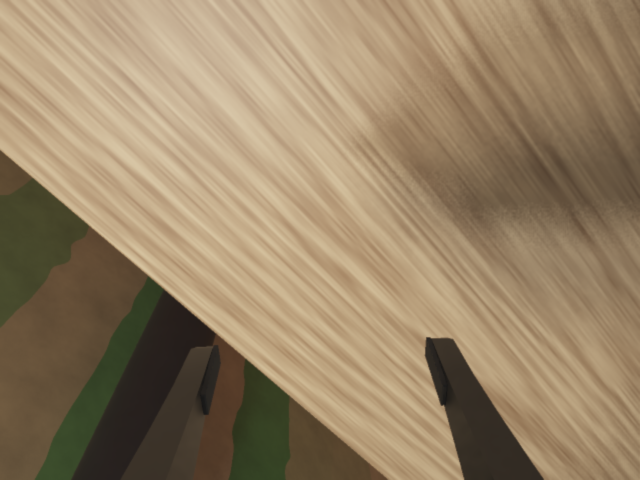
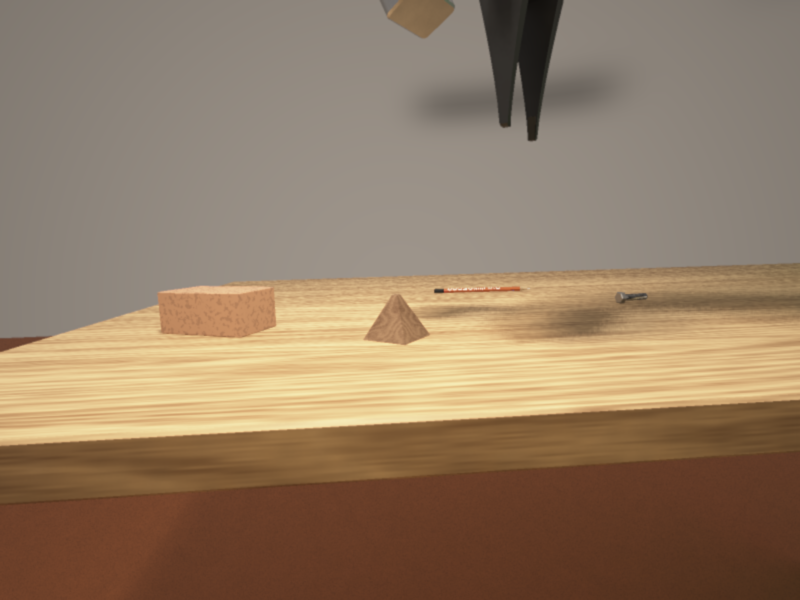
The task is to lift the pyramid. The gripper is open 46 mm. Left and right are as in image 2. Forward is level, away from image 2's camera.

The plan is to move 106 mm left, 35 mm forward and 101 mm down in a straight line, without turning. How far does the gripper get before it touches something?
All the way
